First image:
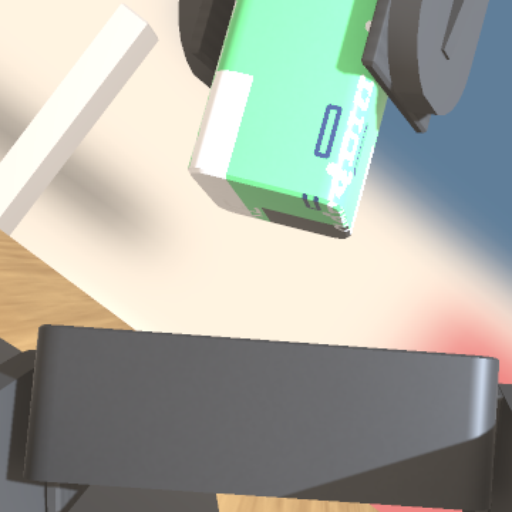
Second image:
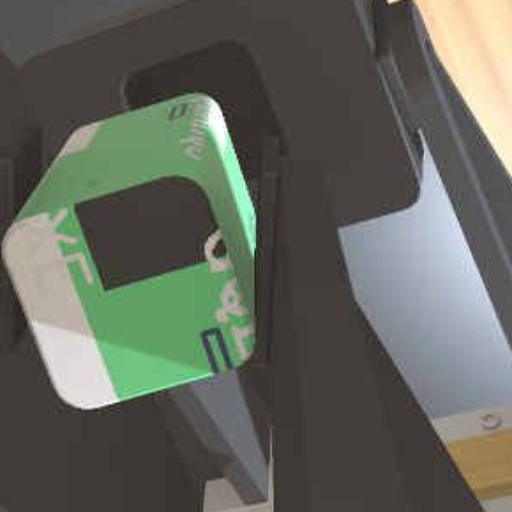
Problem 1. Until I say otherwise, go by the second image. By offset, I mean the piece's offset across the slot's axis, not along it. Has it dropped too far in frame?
Yes
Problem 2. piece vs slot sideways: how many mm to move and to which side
1.4 mm, right
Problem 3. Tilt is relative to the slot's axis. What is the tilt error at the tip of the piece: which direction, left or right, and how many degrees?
Left, 10°
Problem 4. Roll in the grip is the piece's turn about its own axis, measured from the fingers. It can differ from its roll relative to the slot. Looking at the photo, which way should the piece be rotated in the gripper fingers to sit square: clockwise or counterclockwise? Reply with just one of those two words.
clockwise
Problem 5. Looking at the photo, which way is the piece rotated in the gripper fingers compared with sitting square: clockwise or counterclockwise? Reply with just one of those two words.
counterclockwise
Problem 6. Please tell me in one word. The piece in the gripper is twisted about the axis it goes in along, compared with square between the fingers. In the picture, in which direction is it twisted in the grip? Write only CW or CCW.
CCW
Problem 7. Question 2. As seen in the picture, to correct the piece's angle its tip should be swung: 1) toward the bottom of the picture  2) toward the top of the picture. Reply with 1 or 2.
2
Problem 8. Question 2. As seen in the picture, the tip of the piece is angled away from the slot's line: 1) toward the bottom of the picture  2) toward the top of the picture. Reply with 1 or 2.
1
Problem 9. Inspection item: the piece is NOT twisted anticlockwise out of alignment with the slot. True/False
True
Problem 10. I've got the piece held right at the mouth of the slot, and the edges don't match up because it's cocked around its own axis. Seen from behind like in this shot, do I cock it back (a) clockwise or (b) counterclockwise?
b
